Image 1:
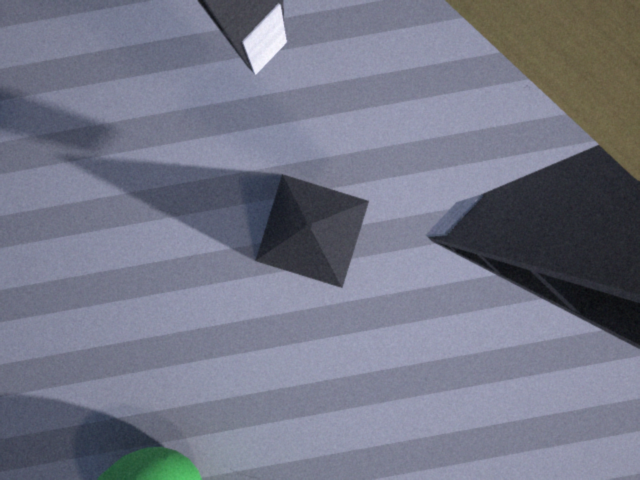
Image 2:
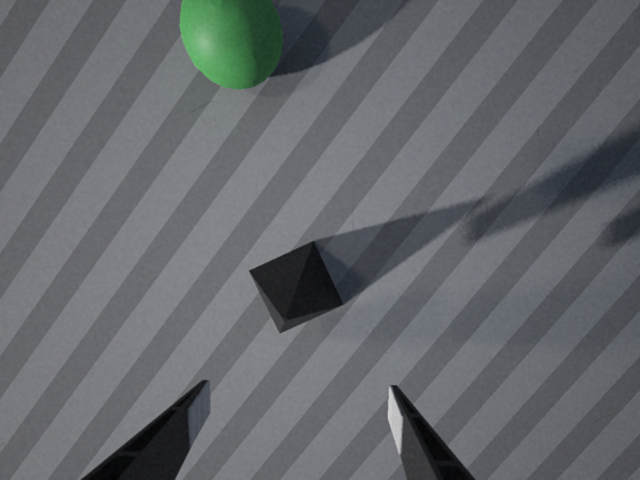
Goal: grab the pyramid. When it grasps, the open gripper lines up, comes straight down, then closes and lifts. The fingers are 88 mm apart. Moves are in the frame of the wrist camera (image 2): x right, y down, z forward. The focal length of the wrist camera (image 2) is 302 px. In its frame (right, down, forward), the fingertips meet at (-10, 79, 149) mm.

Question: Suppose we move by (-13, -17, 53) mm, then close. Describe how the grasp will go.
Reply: It slips out as the fingers close.

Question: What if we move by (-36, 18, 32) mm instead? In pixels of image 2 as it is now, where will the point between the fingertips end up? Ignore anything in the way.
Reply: (242, 400)
